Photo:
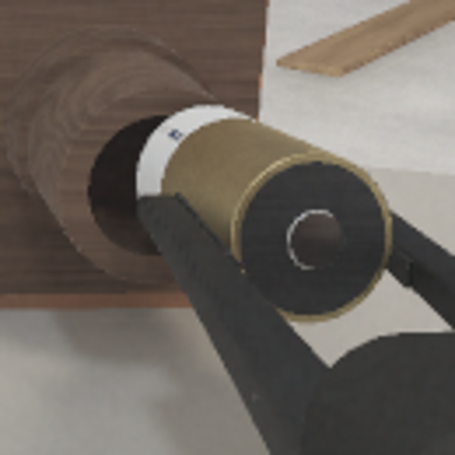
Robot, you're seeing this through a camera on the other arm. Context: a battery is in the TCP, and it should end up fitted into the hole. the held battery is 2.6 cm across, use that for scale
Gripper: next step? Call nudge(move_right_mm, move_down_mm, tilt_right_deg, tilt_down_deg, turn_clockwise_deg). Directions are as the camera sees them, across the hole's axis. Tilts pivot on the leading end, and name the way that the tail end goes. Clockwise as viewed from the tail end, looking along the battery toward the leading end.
nudge(-7.3, 2.7, -1, 7, 0)
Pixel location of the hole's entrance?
(159, 186)
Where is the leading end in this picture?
(205, 177)
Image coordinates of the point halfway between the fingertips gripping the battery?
(253, 203)
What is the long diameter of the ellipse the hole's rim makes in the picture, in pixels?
146 px
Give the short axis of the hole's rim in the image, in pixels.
134 px
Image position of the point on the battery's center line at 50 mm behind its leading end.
(313, 238)
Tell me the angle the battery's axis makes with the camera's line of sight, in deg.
22 degrees
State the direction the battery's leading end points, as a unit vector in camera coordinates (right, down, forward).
[-0.20, -0.03, 0.98]
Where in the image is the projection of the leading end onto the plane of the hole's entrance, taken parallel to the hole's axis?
(197, 169)
